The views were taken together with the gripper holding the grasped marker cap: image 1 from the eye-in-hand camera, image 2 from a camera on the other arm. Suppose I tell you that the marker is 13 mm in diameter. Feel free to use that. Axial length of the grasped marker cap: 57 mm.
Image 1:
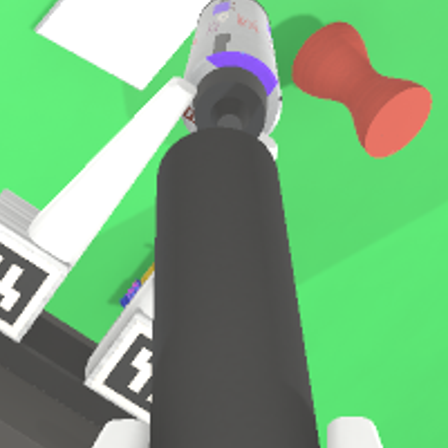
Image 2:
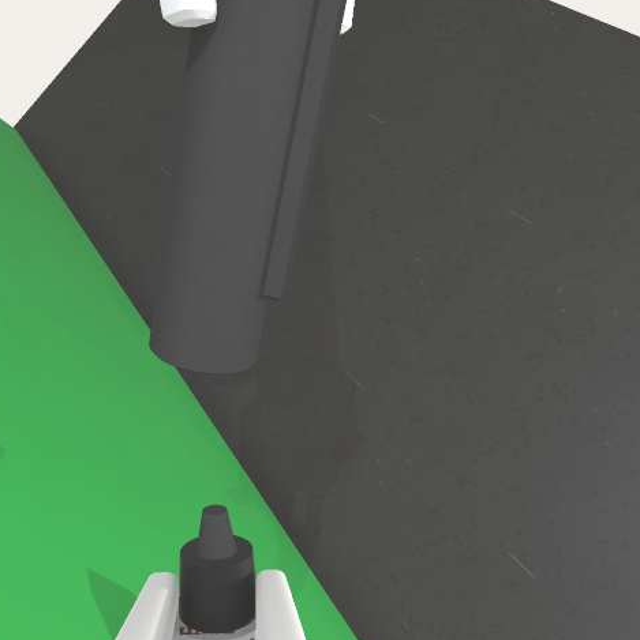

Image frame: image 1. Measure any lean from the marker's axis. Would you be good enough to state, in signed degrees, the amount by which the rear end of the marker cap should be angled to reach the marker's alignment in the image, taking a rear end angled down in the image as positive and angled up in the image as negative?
-17°

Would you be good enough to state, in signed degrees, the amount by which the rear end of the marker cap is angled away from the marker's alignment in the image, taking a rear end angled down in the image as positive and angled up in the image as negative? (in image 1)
+17°
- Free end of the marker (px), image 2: (214, 509)
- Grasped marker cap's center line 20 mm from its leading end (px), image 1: (223, 272)
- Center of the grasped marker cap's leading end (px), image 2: (202, 351)
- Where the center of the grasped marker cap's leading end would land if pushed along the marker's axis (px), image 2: (210, 513)
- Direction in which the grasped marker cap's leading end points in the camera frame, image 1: [-0.08, -0.43, 0.90]

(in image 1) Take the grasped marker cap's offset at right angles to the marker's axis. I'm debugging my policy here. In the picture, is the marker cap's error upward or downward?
Downward

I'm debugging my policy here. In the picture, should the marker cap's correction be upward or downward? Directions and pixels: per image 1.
Upward
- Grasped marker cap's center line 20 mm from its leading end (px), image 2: (224, 222)
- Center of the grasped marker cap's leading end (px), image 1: (217, 178)
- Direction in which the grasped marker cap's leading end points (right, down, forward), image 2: [-0.17, 0.92, 0.34]
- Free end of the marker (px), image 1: (229, 126)
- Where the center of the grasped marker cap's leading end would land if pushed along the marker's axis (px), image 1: (221, 131)

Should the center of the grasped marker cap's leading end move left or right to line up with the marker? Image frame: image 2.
Right

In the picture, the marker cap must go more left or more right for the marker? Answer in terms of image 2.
More right
